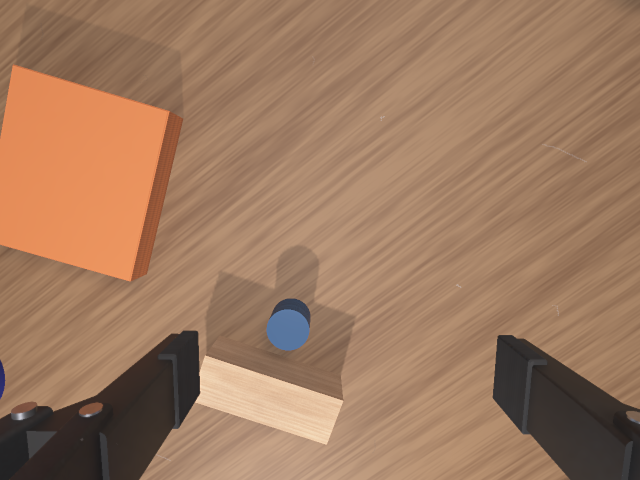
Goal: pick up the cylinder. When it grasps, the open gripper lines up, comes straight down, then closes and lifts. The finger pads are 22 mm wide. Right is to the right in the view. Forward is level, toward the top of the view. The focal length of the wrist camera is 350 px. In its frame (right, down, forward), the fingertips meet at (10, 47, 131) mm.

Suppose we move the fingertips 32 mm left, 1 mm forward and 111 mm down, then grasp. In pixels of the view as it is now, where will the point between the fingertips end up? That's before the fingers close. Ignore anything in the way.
(289, 286)

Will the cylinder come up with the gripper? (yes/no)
no

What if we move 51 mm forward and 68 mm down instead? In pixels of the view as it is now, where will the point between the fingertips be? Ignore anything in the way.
(339, 217)

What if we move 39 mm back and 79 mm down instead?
(337, 363)

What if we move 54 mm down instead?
(339, 315)
